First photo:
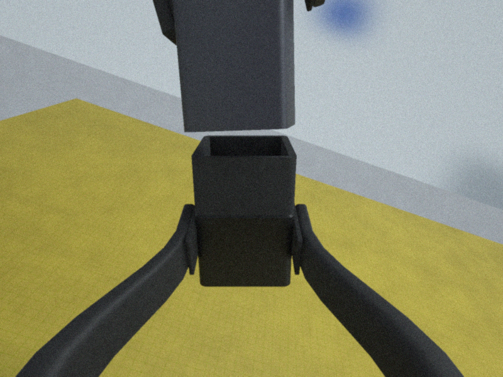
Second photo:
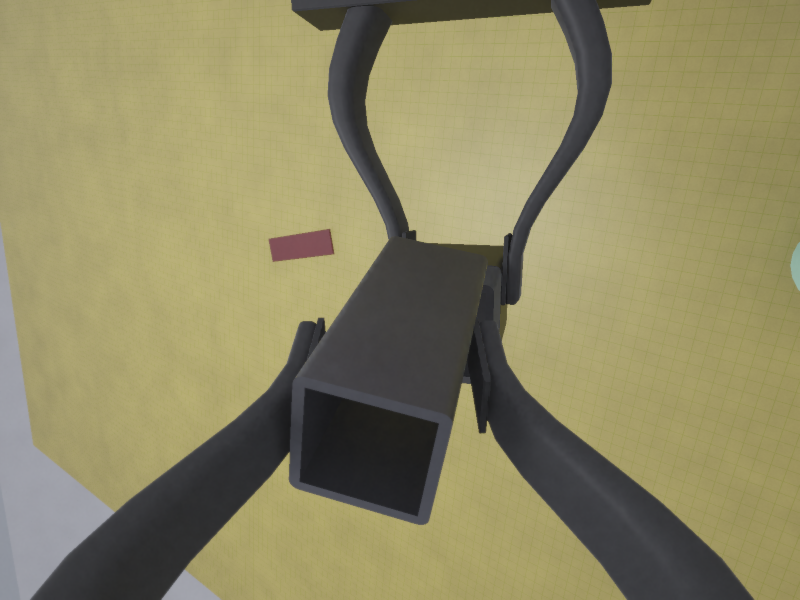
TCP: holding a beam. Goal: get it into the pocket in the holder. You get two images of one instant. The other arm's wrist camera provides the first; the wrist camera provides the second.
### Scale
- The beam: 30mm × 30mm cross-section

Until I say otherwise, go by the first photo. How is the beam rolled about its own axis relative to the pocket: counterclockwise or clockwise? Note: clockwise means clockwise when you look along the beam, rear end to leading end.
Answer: clockwise
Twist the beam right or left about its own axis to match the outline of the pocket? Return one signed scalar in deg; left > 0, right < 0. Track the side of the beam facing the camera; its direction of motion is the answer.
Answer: -12
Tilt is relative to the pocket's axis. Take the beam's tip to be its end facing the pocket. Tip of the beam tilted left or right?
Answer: Right
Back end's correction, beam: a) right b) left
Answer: a
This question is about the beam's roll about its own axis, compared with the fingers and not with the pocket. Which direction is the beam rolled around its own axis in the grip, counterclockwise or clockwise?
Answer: clockwise
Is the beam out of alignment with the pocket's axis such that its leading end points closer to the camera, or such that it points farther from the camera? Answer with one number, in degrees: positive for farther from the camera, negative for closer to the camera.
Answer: -8
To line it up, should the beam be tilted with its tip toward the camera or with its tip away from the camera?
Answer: Tilt it 8° with its tip away from the camera.
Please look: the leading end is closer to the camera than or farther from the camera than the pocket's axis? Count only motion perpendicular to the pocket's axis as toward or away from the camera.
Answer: closer
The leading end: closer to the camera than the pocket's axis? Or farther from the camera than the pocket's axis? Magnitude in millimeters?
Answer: closer, 18.6 mm
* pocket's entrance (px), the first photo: (244, 145)
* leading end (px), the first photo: (244, 127)
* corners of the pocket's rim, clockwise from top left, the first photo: (209, 136), (281, 136), (289, 155), (199, 155)
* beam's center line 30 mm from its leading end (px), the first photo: (239, 26)
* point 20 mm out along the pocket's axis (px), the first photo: (244, 90)
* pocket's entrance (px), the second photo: (439, 333)
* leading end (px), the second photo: (430, 290)
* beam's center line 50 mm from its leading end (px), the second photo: (390, 389)
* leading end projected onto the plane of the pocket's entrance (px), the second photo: (437, 280)
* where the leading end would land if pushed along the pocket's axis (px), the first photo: (244, 158)
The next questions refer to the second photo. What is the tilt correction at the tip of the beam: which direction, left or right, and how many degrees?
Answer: Right, 3°
